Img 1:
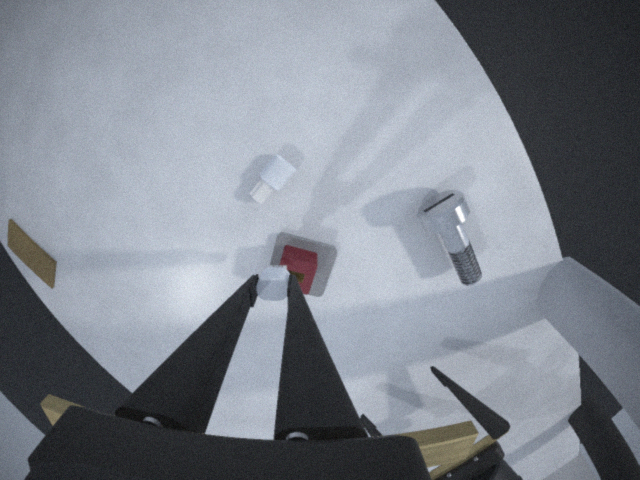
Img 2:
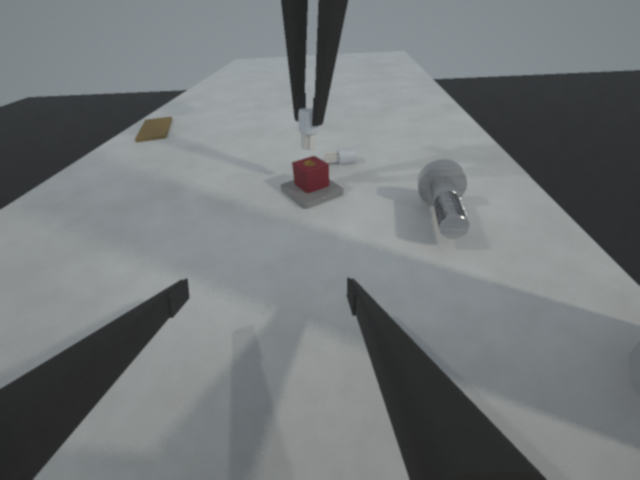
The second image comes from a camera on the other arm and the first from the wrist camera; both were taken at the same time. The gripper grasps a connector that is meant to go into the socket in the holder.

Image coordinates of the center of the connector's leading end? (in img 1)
(277, 270)
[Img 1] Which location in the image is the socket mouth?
(295, 276)
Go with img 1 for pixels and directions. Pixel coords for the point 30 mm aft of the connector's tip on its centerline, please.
(273, 287)
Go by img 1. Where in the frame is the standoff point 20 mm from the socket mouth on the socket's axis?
(293, 290)
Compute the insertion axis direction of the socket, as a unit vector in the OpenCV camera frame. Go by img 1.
[-0.01, -0.35, 0.94]
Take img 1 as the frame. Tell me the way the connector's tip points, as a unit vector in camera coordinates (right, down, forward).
[-0.04, -0.24, 0.97]
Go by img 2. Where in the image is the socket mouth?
(310, 163)
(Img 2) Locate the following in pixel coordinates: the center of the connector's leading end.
(307, 148)
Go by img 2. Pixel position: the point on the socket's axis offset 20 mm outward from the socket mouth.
(308, 141)
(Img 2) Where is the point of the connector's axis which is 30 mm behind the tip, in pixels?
(308, 114)
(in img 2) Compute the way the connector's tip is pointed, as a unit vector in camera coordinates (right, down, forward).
[-0.05, 0.84, 0.54]
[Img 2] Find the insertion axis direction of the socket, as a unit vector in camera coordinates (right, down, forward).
[0.05, 0.80, 0.60]
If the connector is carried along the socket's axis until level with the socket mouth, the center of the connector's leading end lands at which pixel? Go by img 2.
(308, 157)
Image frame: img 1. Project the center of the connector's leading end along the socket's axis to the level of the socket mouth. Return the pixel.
(279, 264)
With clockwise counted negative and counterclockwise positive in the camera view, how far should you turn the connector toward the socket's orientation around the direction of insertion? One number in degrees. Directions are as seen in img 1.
-16°
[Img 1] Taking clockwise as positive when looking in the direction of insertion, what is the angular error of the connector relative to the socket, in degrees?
-16°
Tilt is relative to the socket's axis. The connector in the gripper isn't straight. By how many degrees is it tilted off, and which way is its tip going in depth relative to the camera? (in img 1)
7°, tip away from the camera
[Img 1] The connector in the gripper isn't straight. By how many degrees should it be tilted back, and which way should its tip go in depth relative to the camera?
7°, tip toward the camera
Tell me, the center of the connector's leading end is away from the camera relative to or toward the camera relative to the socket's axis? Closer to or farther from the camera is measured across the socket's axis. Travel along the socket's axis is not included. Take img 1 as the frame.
toward
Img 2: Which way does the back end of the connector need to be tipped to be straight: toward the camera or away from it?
The back end needs to be tipped toward the camera.
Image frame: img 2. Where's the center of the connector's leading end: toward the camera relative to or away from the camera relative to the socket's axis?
away
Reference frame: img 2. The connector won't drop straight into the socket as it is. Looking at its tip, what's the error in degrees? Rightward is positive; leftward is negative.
-6°
